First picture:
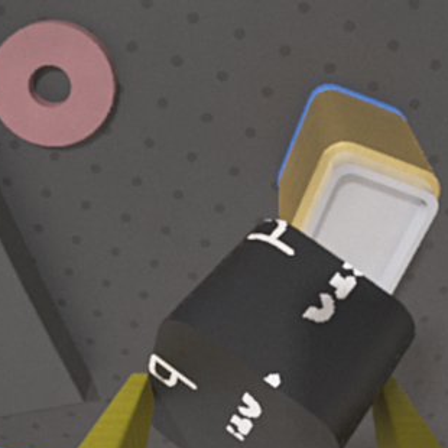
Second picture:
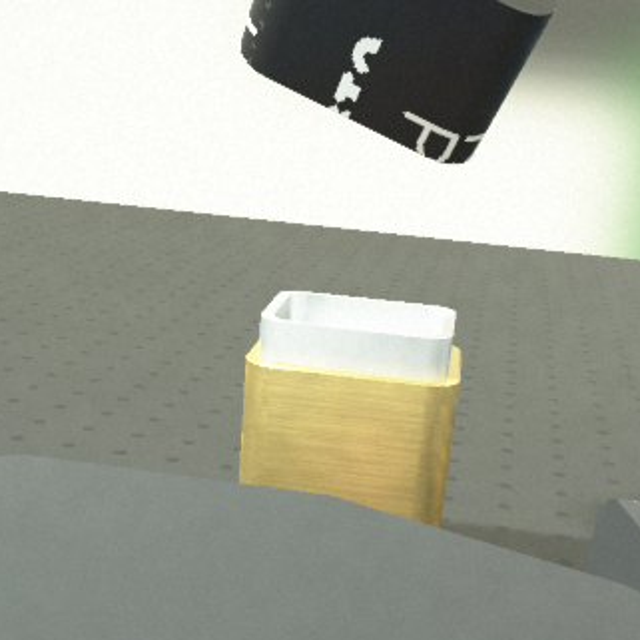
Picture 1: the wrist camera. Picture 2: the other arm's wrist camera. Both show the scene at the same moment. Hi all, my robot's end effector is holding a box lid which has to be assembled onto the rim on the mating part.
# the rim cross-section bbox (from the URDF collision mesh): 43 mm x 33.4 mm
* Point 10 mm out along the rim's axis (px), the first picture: [366, 257]
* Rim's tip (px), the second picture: [361, 313]
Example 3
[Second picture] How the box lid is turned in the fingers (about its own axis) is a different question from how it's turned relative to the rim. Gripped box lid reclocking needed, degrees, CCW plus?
+17.2°
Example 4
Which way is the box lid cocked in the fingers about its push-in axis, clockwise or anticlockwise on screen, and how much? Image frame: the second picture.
clockwise, 17.2°
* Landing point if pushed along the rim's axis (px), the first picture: [300, 215]
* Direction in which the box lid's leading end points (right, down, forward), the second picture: [-0.33, 0.57, 0.75]
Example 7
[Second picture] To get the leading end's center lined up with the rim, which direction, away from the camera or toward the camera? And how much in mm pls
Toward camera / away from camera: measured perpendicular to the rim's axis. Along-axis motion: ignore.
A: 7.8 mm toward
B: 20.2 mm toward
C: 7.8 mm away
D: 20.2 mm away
D
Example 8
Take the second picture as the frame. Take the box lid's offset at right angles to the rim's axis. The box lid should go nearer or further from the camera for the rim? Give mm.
Further, 20.2 mm.
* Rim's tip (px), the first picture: [362, 239]
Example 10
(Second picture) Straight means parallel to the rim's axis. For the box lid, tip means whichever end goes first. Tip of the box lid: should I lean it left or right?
Right.
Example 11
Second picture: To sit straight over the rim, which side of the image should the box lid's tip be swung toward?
Right
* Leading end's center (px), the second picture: [371, 69]
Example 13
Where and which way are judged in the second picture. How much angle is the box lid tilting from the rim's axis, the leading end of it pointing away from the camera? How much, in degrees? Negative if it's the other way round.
29.5
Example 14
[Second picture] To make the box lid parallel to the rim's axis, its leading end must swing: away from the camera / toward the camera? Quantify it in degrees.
Toward, 29.5°
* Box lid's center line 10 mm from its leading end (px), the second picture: [391, 25]
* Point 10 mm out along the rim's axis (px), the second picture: [365, 270]
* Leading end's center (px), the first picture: [308, 325]
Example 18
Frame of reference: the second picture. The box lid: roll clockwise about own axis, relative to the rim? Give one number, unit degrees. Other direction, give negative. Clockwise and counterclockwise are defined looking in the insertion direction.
1.5
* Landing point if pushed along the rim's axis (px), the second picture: [347, 333]
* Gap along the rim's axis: 53.2 mm
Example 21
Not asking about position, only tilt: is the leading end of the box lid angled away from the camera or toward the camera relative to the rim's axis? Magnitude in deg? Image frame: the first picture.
Toward, 4.7°
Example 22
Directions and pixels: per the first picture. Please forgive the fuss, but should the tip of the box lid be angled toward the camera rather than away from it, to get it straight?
No
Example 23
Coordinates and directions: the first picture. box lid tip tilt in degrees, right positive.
33.6
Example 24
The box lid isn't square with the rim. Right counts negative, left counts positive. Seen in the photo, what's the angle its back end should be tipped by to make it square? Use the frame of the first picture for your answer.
-33.6°
